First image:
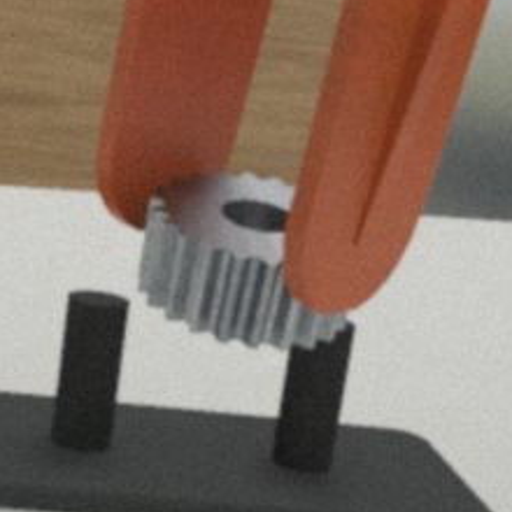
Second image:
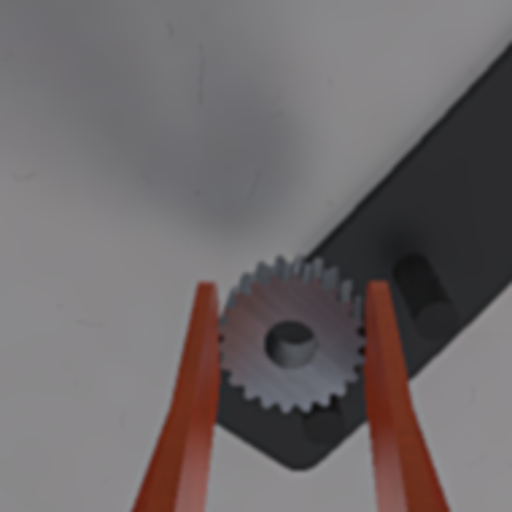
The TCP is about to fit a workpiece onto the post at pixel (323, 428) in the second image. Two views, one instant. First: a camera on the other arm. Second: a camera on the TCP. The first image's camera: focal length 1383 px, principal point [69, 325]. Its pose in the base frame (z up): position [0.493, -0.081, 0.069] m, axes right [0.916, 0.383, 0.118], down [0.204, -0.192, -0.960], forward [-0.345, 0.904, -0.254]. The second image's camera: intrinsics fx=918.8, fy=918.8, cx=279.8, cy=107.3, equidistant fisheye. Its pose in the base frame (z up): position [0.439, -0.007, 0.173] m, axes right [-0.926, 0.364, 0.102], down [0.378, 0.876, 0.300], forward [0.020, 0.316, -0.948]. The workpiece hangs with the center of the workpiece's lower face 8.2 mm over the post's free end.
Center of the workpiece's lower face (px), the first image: [241, 296]
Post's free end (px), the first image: [325, 321]
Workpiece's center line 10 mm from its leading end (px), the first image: [258, 221]
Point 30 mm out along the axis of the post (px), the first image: [361, 108]
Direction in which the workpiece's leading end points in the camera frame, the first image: [-0.14, 0.87, 0.48]
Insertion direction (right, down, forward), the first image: [-0.12, 0.96, 0.25]
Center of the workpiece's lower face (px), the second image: [295, 321]
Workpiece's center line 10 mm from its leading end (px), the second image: [290, 343]
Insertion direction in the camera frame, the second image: [-0.10, -0.30, 0.95]
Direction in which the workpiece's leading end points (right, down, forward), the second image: [0.09, -0.14, 0.99]
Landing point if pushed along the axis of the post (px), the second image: [289, 299]
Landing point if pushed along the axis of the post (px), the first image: [231, 361]
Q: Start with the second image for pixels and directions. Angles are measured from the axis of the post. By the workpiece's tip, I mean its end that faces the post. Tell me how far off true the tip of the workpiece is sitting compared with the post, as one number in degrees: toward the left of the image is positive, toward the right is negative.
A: -8.6°
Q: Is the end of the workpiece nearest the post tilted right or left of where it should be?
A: right
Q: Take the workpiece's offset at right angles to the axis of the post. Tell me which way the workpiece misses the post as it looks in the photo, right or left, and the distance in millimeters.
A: Left, 1 millimeter
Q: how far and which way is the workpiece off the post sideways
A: 1 mm left
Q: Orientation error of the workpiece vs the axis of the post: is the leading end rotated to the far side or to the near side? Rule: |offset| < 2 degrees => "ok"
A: Far side
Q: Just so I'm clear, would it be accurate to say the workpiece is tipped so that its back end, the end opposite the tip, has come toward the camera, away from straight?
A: Yes
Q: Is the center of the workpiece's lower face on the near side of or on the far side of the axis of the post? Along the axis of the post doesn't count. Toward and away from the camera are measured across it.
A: Near side
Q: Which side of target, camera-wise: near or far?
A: Near.
